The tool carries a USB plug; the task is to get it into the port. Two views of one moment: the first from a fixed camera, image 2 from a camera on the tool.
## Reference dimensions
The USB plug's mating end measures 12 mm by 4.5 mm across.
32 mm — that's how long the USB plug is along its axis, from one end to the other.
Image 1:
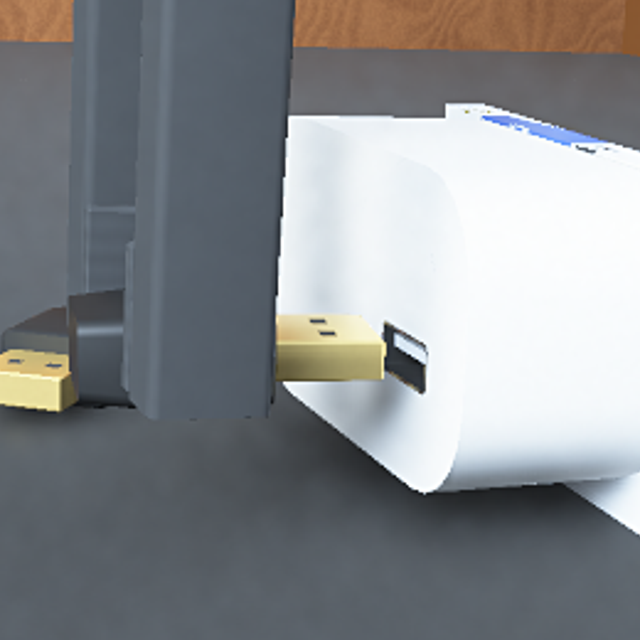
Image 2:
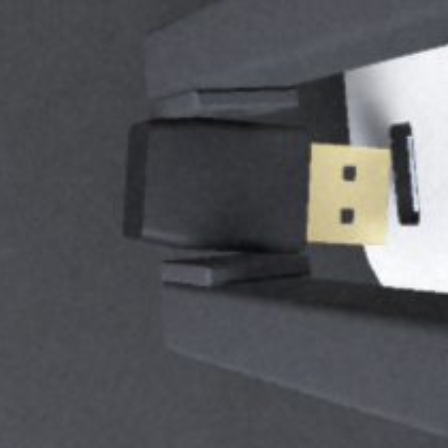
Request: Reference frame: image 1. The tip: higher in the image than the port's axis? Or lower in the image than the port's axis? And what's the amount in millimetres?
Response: higher, 1.3 mm
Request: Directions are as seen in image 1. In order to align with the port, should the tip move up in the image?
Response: no
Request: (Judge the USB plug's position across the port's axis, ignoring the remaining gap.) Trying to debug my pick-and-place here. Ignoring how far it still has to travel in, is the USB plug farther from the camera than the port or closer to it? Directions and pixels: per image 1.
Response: Closer
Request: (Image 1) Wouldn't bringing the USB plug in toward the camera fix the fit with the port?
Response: No
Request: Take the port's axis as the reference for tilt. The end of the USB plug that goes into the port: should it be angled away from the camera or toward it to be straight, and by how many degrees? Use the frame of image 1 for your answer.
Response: Away from the camera, 8°
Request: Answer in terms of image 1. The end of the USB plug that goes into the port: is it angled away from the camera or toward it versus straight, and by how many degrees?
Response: Toward the camera, 8°
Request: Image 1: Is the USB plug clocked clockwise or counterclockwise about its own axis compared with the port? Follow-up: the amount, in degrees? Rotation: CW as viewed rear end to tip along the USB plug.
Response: clockwise, 1 degree
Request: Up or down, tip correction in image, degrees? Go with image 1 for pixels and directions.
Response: Up 2°
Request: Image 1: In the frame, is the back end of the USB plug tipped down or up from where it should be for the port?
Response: up
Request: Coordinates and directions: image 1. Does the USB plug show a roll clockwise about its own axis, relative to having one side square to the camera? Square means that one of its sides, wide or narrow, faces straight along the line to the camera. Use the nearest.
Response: yes
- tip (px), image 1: (372, 346)
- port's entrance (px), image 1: (403, 357)
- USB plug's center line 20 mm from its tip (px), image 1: (190, 347)
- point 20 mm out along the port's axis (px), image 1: (233, 364)
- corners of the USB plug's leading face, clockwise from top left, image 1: (361, 313), (385, 341), (383, 381), (359, 352)
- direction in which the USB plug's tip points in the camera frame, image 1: [0.94, -0.04, 0.33]
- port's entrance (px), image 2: (404, 174)
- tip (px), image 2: (380, 197)
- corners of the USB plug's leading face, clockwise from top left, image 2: (374, 151), (391, 149), (386, 245), (369, 245)
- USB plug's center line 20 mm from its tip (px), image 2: (232, 187)
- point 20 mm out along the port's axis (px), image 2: (262, 186)
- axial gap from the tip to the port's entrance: 5.0 mm
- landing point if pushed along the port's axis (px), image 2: (415, 194)
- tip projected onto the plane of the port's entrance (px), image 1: (413, 345)
